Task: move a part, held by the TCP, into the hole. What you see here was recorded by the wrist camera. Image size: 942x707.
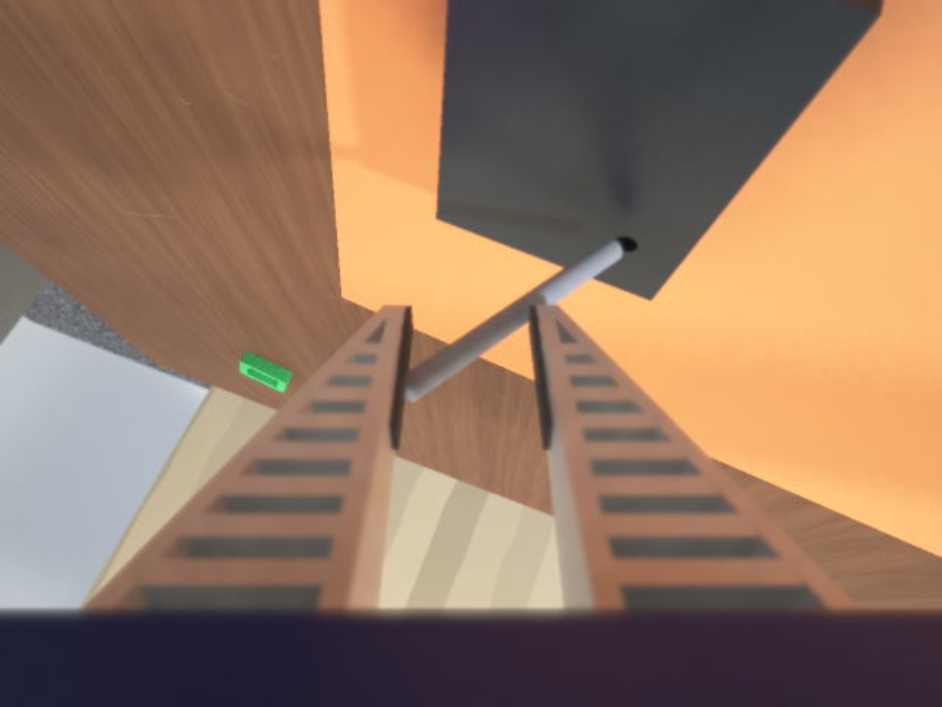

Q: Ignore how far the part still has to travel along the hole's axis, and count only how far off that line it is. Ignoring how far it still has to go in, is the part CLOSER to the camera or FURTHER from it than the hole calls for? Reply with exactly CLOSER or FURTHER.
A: CLOSER
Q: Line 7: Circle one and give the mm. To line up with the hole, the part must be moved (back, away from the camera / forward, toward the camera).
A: Back, away from the camera, 4.2 mm
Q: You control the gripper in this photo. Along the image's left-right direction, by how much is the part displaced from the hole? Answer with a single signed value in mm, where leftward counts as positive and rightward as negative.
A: +1.8 mm
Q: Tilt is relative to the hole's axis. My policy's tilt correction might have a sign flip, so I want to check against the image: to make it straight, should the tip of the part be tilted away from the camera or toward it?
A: The tip should be tilted toward the camera.
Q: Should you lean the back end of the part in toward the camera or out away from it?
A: away
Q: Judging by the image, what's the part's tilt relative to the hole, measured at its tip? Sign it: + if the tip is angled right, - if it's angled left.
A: 27°
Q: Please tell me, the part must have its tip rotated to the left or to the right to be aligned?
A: To the left.
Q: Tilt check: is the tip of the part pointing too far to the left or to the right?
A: right
